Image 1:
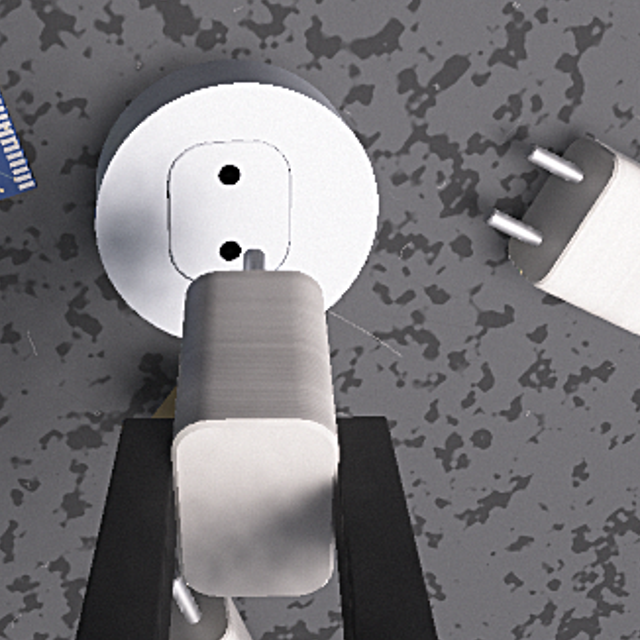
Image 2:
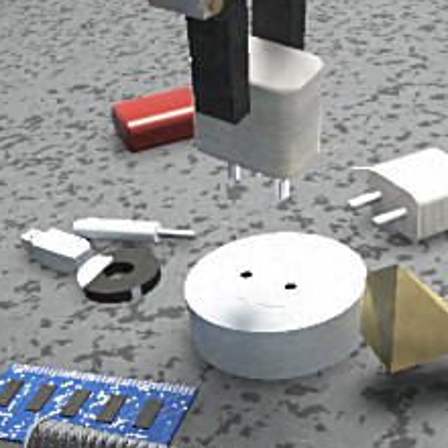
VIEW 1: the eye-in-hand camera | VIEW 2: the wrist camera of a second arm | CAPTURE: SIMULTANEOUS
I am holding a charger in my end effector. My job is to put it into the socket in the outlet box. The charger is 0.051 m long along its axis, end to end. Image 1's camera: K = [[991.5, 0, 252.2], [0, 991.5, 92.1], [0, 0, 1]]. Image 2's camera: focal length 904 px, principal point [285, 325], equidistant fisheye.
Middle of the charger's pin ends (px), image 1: [254, 295]
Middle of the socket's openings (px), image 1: [230, 213]
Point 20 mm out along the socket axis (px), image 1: [241, 252]
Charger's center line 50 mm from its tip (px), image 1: [255, 513]
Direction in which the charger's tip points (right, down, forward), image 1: [0.00, -0.47, 0.88]
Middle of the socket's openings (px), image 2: [268, 280]
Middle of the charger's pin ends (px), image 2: [258, 186]
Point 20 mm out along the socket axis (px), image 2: [262, 232]
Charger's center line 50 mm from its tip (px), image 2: [255, 60]
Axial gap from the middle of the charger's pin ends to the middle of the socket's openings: 38.3 mm
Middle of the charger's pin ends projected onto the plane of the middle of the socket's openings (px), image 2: [268, 280]
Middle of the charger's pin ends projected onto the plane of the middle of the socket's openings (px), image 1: [230, 213]
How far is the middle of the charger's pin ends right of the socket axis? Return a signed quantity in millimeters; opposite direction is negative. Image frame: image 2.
0.1
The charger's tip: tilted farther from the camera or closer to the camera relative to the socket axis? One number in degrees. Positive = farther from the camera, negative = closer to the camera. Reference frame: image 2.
13
